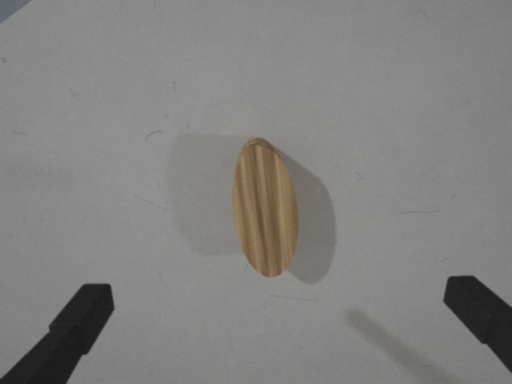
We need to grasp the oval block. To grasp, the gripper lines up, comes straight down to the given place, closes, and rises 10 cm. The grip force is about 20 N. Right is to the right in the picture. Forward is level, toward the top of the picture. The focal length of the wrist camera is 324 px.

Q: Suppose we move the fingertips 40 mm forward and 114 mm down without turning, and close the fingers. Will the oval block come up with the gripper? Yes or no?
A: No
